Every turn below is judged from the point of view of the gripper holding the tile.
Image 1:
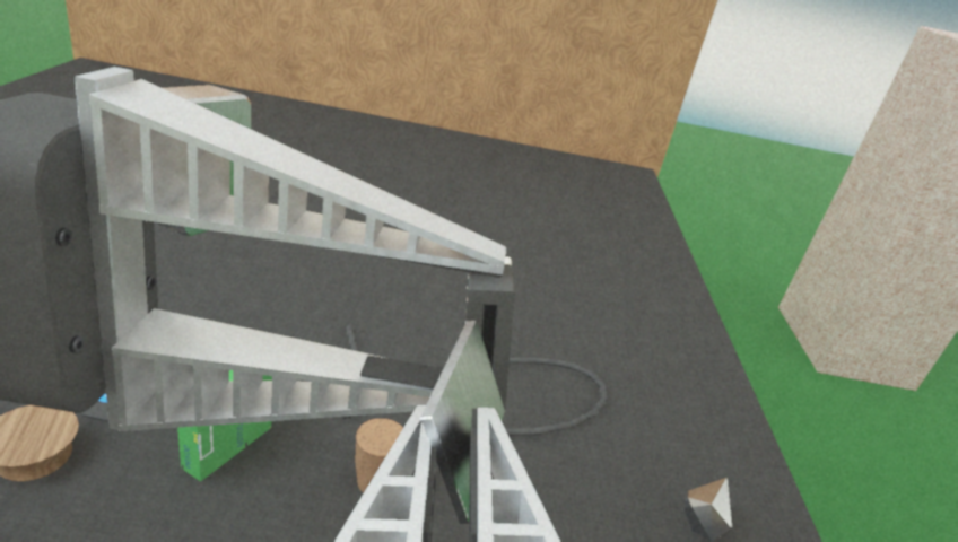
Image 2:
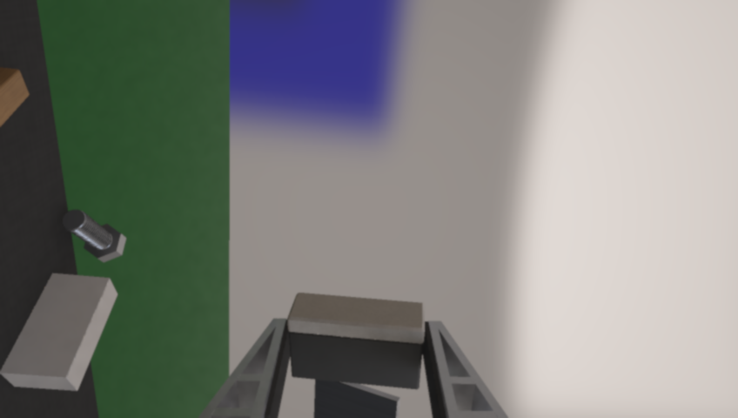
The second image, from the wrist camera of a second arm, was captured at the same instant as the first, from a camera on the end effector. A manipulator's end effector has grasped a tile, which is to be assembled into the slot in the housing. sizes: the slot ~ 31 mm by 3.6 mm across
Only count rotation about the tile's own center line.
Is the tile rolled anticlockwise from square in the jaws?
Yes
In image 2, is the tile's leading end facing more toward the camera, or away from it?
Toward
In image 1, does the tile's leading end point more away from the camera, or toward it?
Away
